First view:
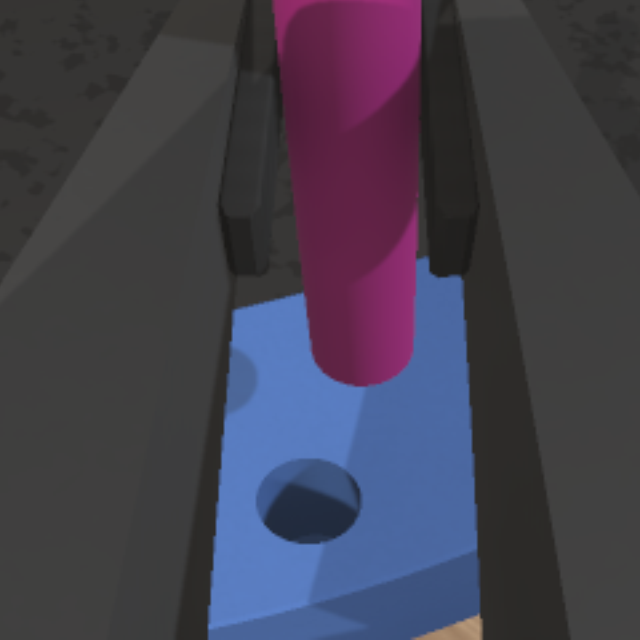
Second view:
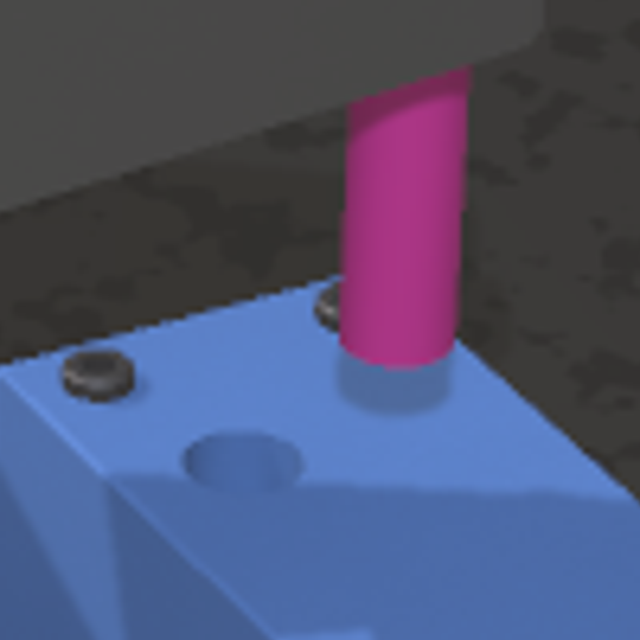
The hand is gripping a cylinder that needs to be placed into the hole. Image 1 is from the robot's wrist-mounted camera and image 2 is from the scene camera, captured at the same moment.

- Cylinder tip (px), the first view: [362, 344]
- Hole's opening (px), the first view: [308, 500]
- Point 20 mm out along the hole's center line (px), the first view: [299, 400]
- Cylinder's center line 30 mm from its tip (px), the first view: [350, 82]
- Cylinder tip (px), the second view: [396, 338]
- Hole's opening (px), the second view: [243, 462]
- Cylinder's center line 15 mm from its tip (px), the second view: [406, 146]
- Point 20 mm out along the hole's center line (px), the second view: [254, 215]
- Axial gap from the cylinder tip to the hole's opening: 12.1 mm
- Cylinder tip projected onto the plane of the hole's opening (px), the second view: [388, 487]
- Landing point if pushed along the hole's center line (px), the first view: [361, 408]

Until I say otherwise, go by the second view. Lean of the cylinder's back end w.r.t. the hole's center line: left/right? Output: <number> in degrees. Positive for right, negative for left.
0

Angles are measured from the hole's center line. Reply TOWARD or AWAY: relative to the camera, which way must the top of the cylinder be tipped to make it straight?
TOWARD

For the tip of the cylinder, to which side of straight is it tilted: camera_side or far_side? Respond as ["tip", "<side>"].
["tip", "camera_side"]

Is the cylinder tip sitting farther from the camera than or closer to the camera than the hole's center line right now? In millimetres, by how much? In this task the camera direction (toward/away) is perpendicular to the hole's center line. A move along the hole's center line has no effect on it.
Closer, 2.3 mm

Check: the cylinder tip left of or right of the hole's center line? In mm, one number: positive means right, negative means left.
10.2

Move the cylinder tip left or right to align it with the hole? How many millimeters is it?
Left, 10.2 mm
